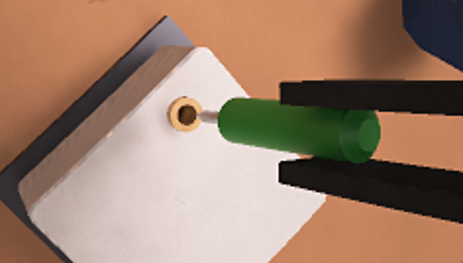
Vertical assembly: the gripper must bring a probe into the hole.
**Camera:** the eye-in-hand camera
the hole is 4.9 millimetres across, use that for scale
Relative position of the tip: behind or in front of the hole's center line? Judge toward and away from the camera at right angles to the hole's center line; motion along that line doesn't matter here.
In front
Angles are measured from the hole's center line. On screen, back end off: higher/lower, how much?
Higher, 6°
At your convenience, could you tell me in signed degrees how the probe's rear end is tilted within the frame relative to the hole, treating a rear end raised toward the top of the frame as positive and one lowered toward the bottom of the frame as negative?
+6°
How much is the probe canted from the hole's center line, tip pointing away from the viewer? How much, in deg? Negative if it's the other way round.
-8
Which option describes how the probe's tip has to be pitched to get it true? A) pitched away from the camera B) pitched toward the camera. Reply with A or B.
A
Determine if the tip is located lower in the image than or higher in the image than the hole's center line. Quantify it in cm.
Higher, 0.1 cm
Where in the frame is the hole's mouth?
(187, 114)
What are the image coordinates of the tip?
(196, 115)
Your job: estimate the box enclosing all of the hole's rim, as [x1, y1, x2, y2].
[177, 104, 196, 125]
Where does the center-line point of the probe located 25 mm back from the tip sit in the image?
(264, 123)
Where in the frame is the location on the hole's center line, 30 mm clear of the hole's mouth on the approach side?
(240, 133)
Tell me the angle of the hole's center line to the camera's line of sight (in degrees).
21°
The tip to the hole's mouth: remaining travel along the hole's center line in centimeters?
1.1 cm
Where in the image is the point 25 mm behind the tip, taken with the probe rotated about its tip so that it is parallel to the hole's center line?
(244, 131)
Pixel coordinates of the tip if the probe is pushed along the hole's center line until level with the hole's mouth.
(179, 109)
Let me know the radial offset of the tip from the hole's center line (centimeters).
0.2 cm
